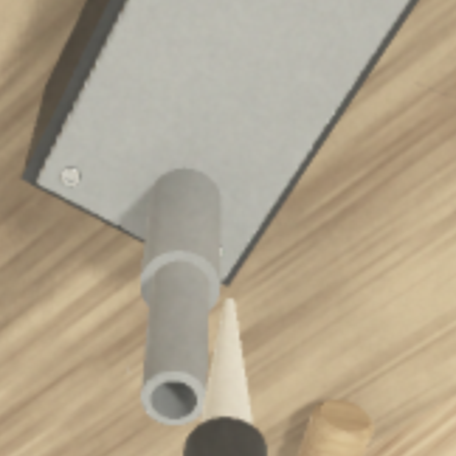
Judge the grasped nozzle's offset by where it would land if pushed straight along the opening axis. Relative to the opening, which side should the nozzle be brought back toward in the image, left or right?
Left
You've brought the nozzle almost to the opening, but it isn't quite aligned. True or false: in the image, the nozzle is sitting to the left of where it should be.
False
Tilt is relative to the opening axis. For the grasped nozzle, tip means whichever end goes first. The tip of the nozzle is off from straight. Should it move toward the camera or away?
toward
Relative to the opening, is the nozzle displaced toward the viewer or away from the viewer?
Toward the viewer
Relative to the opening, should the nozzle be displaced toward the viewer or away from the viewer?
Away from the viewer
